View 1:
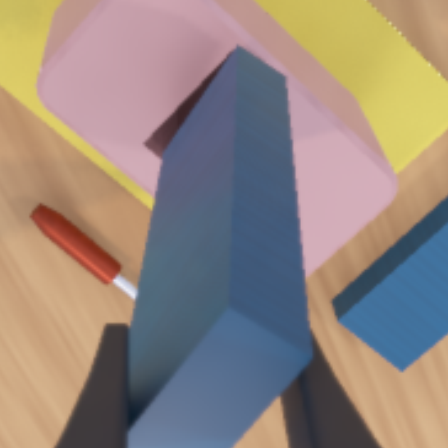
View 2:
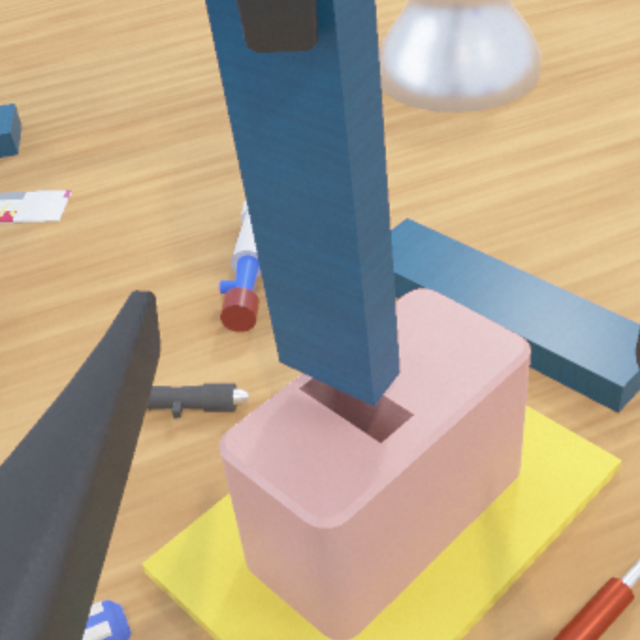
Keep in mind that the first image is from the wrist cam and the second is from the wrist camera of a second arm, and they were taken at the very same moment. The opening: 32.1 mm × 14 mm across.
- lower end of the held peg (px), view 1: (222, 115)
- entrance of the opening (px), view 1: (206, 116)
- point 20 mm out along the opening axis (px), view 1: (211, 146)
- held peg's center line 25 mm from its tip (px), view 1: (220, 154)
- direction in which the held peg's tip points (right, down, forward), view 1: [0.10, -0.53, 0.84]
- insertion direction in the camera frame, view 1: [0.01, -0.54, 0.84]
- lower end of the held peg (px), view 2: (339, 367)
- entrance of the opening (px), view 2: (355, 401)
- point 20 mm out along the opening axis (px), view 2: (351, 350)
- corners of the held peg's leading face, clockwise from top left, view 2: (306, 331), (400, 372), (374, 406), (279, 362)
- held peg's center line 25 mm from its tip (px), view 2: (330, 305)
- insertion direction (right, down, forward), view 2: [0.08, 0.74, 0.66]
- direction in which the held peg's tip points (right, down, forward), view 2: [0.10, 0.68, 0.73]
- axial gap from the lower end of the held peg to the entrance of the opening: 10.7 mm
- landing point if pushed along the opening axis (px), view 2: (341, 393)
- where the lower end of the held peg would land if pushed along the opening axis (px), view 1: (219, 100)
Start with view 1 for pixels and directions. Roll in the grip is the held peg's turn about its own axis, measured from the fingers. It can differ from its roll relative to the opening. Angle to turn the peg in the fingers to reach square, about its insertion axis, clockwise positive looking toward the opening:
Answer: -31°
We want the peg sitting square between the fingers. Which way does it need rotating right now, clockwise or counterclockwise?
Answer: It needs rotating counterclockwise, by 31°.
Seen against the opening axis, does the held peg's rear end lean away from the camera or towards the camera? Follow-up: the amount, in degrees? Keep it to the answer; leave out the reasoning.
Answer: 2° towards
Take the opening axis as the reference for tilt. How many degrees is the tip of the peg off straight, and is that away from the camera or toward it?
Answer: 2°, away from the camera
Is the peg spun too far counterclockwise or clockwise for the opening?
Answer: Counterclockwise
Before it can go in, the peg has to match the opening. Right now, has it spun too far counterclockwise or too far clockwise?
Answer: counterclockwise
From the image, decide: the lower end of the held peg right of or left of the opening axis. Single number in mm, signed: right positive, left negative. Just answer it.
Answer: 3.8
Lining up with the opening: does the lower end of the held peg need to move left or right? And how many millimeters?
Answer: 3.8 mm left
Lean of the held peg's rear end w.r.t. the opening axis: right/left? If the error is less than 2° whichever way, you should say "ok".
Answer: left
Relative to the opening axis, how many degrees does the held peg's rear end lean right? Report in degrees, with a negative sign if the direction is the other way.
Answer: -5
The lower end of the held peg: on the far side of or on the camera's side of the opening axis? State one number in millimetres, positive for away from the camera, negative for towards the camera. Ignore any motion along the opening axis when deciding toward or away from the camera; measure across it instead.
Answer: -3.3
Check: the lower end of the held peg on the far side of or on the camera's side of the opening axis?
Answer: camera's side
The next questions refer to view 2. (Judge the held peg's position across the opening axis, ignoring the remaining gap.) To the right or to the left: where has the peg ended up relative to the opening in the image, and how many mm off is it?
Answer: To the left, 3.7 mm
